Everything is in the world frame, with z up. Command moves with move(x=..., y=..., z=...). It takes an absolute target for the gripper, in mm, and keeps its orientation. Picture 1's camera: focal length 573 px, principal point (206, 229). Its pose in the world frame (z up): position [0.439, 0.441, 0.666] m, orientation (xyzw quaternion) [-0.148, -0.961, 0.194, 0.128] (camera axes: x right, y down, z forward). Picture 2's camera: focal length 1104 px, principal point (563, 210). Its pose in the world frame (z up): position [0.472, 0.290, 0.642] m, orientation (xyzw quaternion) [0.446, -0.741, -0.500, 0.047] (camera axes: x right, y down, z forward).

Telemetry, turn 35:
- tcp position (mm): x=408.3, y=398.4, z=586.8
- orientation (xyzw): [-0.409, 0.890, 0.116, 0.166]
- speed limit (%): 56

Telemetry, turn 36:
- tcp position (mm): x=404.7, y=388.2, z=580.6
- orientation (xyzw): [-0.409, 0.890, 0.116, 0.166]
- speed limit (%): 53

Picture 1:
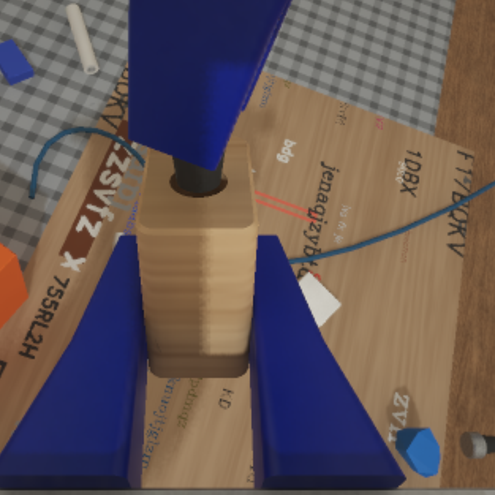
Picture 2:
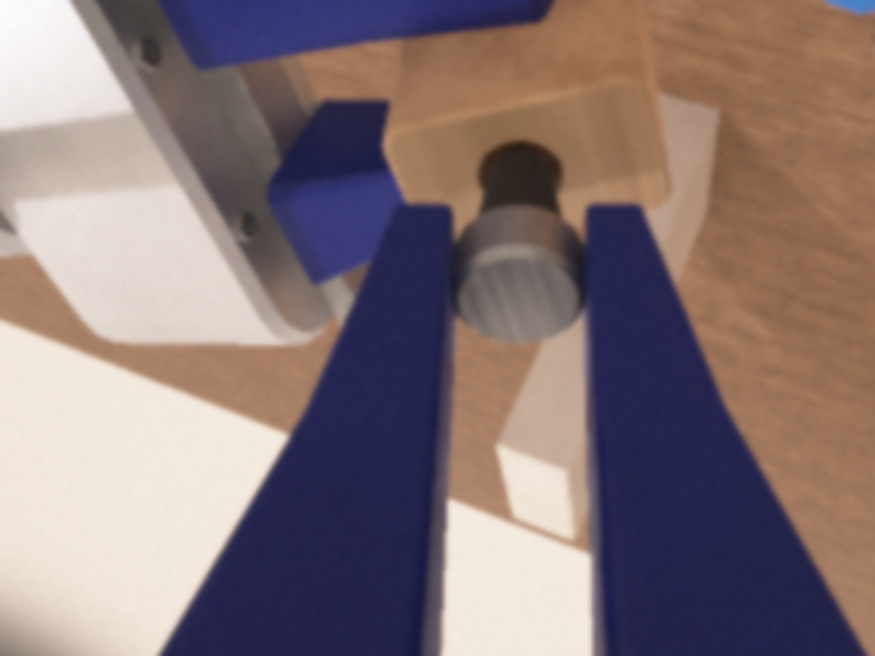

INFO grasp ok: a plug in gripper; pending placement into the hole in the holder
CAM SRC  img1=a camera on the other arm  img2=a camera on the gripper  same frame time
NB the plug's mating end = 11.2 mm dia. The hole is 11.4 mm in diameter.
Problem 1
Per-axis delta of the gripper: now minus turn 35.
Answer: x=-3.6, y=-10.2, z=-6.2
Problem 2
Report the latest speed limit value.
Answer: 53%
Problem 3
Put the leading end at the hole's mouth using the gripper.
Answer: move(x=404.7, y=388.3, z=580.5)
